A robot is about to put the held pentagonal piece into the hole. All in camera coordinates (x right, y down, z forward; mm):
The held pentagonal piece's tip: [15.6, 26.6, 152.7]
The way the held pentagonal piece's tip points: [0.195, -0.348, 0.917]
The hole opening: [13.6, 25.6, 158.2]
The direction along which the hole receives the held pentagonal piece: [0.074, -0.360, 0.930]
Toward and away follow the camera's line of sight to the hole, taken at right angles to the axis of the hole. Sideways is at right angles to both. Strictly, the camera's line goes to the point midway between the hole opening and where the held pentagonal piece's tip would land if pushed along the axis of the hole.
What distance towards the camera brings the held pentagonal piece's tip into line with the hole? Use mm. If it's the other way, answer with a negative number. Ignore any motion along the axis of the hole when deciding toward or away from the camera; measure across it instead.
-1.0
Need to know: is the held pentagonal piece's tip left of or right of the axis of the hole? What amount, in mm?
right, 2.5 mm
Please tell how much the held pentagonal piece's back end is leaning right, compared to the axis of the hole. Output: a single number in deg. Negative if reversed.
-6.9
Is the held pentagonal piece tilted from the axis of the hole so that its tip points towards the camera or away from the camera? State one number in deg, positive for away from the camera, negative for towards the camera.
0.8
